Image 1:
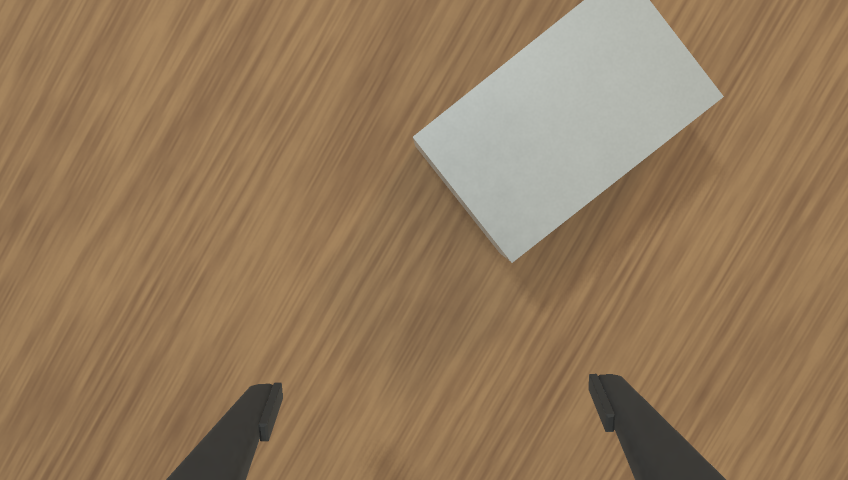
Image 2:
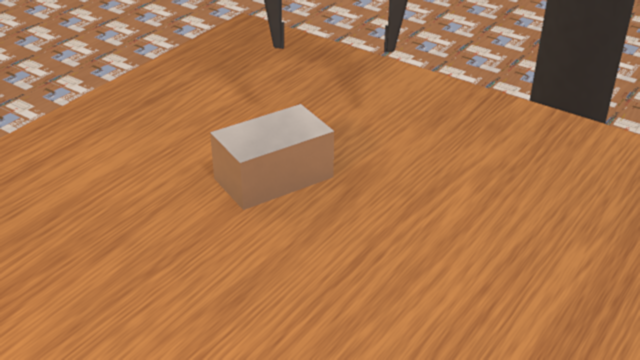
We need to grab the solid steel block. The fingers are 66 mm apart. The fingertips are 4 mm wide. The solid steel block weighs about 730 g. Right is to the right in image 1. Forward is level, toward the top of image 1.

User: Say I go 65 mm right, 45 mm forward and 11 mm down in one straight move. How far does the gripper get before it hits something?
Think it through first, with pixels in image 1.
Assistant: Path of the gripper's tip: (435, 385) to (720, 179)
Height above the table: 64 mm to 52 mm
Nothing is in the way.
Answer: All the way
